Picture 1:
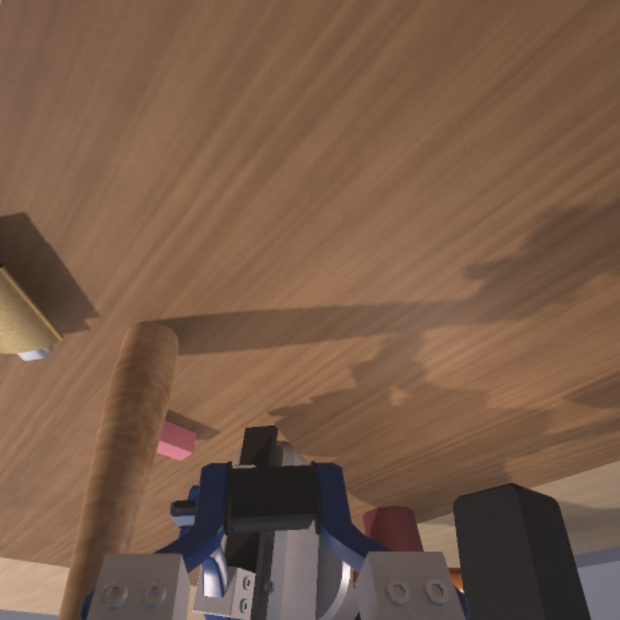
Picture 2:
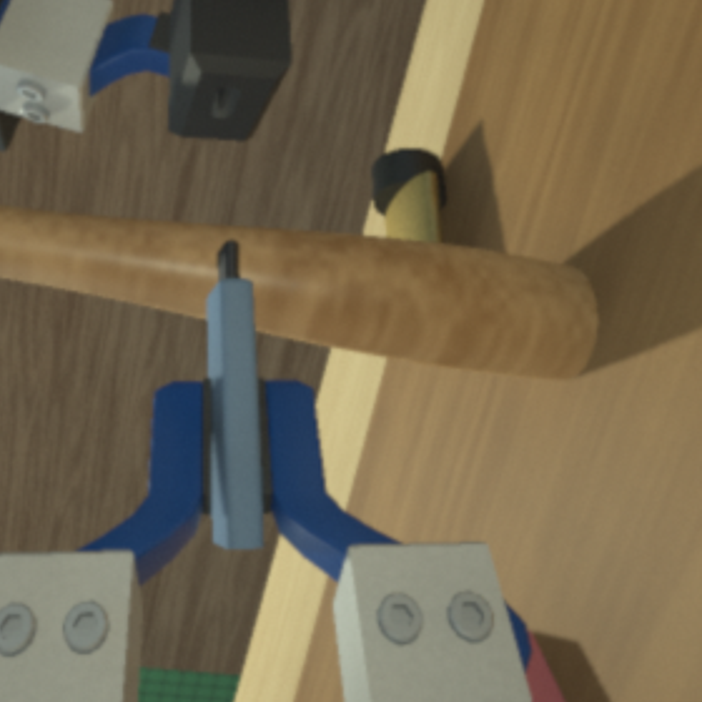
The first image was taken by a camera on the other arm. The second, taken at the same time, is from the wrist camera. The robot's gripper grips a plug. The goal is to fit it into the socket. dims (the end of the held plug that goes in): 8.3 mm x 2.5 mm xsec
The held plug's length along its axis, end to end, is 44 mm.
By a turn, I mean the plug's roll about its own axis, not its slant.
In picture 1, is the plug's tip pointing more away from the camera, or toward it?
Toward

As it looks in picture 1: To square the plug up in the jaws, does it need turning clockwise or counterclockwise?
Clockwise
